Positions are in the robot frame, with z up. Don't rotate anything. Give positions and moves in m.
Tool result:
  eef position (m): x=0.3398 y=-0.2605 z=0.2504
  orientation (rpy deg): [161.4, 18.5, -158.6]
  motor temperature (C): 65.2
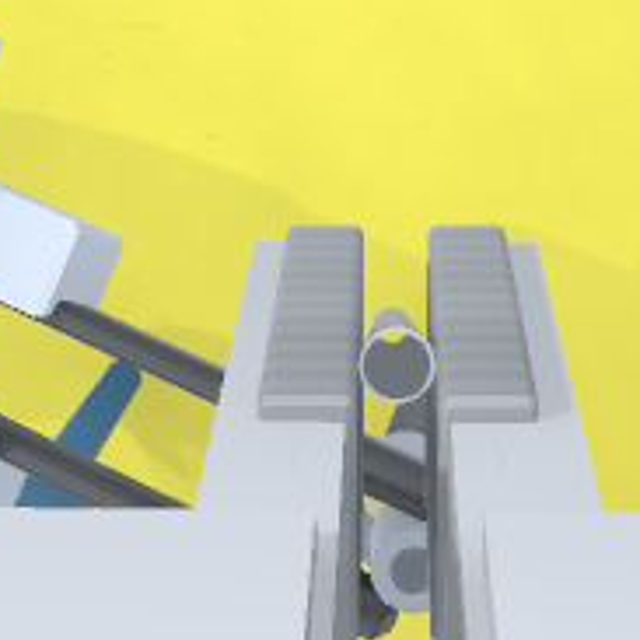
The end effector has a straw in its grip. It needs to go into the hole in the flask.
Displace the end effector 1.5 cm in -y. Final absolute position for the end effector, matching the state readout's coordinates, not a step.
x=0.3398 y=-0.2755 z=0.2504
